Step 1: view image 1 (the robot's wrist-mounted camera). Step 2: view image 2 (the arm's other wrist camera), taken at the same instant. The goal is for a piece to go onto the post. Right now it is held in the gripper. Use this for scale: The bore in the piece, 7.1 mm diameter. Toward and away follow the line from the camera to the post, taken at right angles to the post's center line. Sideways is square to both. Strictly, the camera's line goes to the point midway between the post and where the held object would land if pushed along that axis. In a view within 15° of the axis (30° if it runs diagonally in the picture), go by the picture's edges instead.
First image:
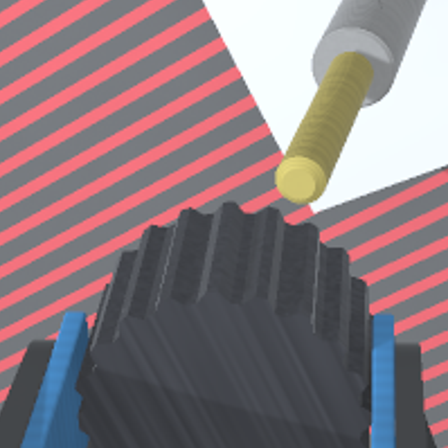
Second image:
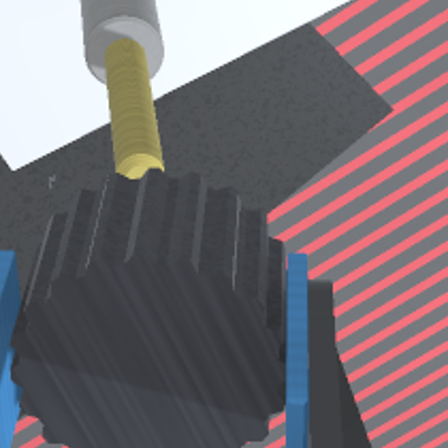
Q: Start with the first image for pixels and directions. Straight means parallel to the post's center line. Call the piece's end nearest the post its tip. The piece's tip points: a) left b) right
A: a
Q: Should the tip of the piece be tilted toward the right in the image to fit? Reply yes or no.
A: yes
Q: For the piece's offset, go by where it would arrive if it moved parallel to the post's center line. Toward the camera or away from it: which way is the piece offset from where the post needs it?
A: Away
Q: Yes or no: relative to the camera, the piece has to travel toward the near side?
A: Yes
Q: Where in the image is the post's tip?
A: [298, 184]
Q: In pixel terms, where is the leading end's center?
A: [238, 323]
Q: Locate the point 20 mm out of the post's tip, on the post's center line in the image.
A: [264, 257]
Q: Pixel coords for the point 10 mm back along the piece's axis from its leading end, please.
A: [231, 372]
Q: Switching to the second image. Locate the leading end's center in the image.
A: [163, 280]
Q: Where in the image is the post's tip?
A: [141, 179]
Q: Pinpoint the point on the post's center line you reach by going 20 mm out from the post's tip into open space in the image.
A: [151, 257]
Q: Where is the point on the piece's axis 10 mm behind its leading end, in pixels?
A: [156, 327]
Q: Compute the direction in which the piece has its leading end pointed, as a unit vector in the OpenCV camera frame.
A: [0.01, -0.53, 0.85]
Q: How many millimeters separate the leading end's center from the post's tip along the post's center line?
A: 30.1 mm
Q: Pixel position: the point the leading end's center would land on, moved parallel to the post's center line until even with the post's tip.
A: [146, 158]
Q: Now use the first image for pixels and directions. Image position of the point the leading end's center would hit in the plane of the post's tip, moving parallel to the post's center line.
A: [292, 206]
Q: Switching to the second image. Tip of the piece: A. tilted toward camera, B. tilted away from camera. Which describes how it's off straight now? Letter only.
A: B
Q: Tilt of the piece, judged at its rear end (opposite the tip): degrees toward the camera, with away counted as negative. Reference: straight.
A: 2°
